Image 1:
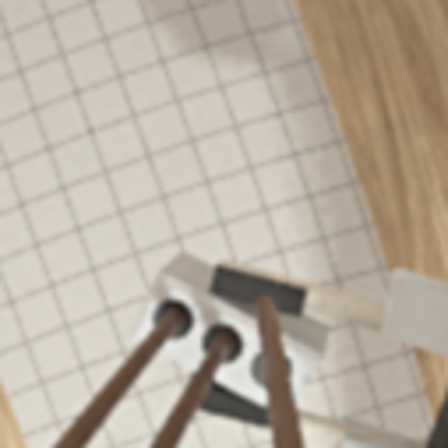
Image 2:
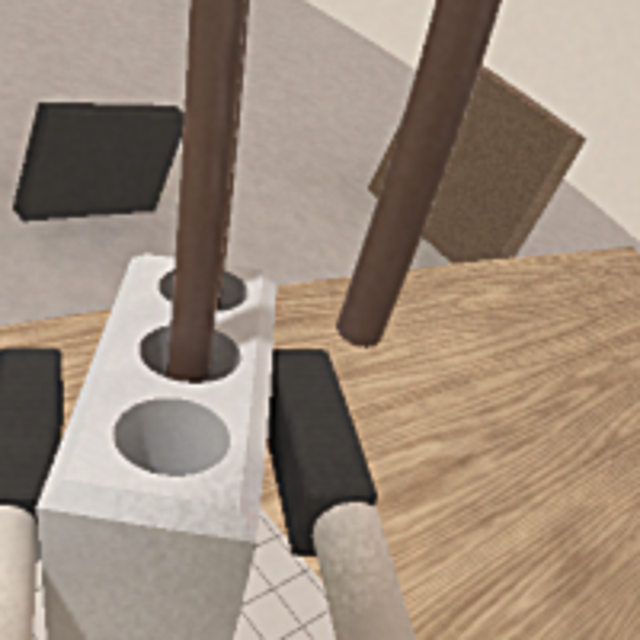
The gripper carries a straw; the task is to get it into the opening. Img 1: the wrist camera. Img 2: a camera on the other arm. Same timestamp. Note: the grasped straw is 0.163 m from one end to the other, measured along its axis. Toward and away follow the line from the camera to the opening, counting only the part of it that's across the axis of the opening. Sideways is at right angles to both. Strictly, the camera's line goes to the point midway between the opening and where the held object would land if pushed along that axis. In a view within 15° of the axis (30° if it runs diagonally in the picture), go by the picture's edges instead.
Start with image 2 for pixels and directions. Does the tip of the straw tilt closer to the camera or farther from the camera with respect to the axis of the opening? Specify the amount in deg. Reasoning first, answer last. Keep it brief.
If it were straight, the straw would be seen about 59° from end-on
It's seen about 52° from end-on
Its tail end leans 59 - 52 = 7° closer to the camera, so its tip points farther from the camera
So: Farther, 7°
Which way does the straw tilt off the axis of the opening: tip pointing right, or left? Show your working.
Tip at x=359, y=330
30 mm back along its center line: x=440, y=96
If it were straight, that would be at x=410, y=76
The difference has a component of 26.9 px right
At about 10.33 px/mm, that's 26.9 / 10.33 = 2.6 mm
Its tail end leans asin(2.6 / 30) = 5° that way, so its tip points left
So: Left
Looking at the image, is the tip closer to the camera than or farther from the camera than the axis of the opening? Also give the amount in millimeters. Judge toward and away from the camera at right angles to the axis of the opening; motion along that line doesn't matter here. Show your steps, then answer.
Image 2: tip at x=359, y=330, opening at x=171, y=435
Image 1: tip at x=264, y=305, opening at x=271, y=369
Let g be the gap along the axis, d the offset away from image 2's camera, and s the offset to the right in image 2
s ≈ 18.9 mm
In image 2 it looks 13.8 mm out along the axis: 0.75 g + 0.65 d - 0.09 s = 13.8
In image 1 it looks -8.0 mm across the axis (right is positive): -0.98 d + 0.21 s = -8.0
Solving: g = 10.1 mm, d = 12.2 mm
So: Farther, 12.2 mm
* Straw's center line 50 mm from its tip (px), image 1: x=273, y=357
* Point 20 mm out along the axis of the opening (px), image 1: x=263, y=391
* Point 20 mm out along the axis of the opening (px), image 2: x=185, y=279
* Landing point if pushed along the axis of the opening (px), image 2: x=342, y=399
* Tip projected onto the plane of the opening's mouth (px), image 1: x=268, y=296
